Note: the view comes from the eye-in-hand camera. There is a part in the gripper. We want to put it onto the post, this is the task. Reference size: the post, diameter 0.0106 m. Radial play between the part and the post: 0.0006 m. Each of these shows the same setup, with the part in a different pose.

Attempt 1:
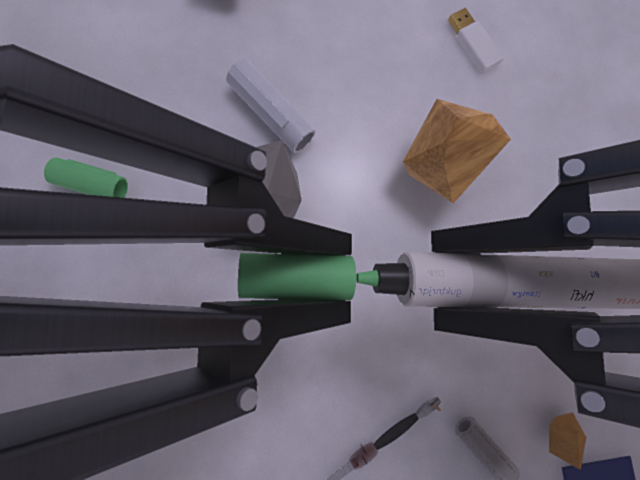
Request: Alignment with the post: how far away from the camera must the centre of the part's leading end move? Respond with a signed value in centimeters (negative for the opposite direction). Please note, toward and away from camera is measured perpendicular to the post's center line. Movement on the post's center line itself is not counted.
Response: 0.0
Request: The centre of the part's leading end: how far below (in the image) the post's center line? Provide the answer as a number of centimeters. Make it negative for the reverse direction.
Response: 0.0

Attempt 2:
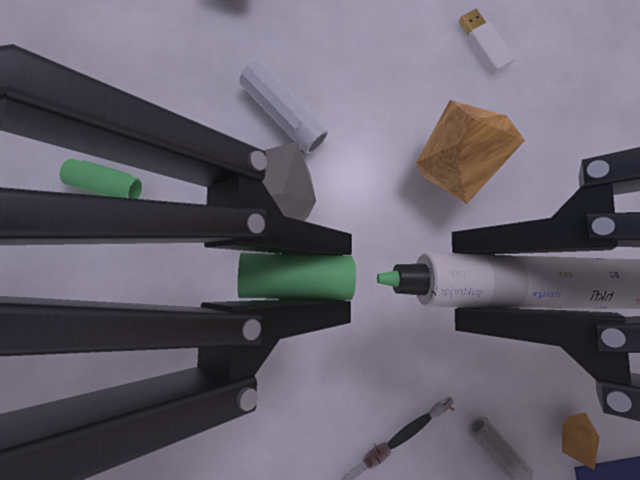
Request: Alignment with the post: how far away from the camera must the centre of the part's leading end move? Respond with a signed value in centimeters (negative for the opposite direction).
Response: 0.0
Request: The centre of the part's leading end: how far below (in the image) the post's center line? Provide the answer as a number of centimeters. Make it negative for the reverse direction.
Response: 0.0

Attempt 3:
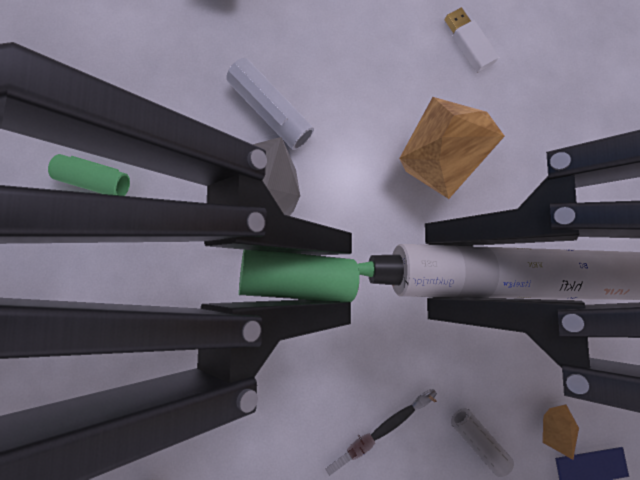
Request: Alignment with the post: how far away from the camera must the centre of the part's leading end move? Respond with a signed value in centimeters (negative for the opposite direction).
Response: 0.3
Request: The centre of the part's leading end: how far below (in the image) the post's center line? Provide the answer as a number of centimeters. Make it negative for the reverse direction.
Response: 0.4

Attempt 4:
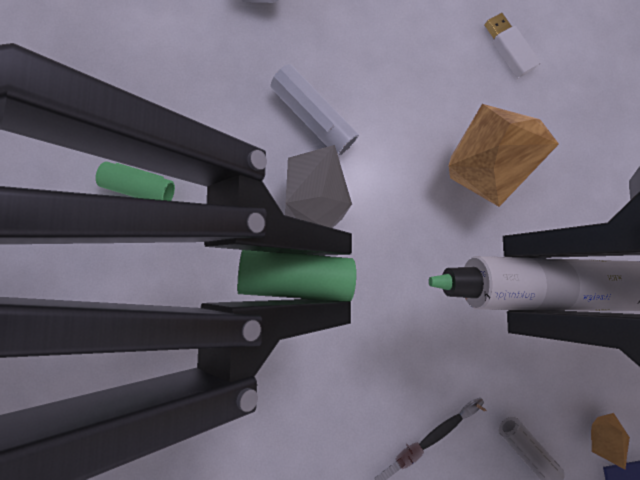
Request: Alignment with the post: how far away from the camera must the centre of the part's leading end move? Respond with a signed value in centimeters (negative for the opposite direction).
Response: 0.0
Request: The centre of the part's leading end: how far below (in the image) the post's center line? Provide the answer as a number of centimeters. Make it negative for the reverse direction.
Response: 0.0

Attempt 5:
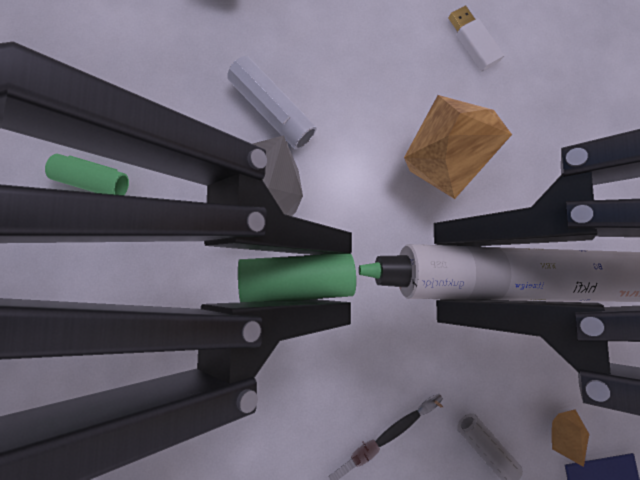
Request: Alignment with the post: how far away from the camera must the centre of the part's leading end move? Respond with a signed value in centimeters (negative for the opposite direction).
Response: -0.1
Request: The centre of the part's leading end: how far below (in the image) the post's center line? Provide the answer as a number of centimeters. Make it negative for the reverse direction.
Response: 0.1

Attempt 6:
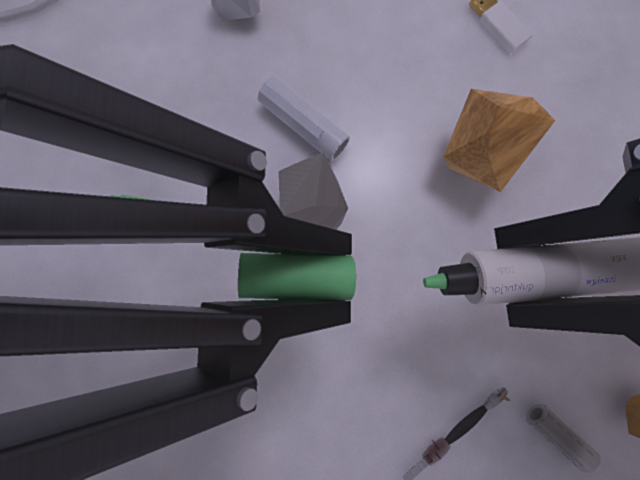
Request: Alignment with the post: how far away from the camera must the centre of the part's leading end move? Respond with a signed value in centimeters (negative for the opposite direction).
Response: 0.1
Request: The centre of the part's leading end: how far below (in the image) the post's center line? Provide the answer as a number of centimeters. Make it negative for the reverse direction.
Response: -0.4
